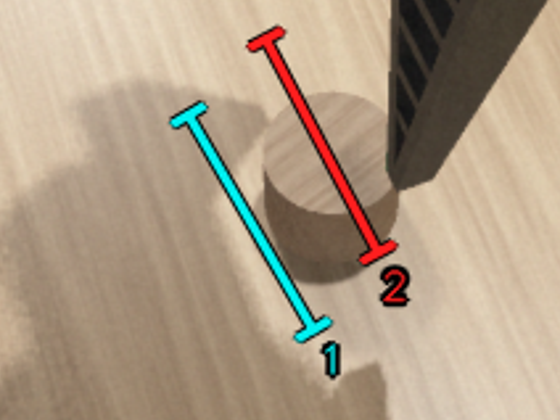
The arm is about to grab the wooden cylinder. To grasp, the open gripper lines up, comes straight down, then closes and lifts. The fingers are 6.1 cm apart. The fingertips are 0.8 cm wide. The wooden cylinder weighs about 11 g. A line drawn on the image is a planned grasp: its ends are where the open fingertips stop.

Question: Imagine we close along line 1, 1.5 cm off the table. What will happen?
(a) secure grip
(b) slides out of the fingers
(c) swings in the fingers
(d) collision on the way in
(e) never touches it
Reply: e
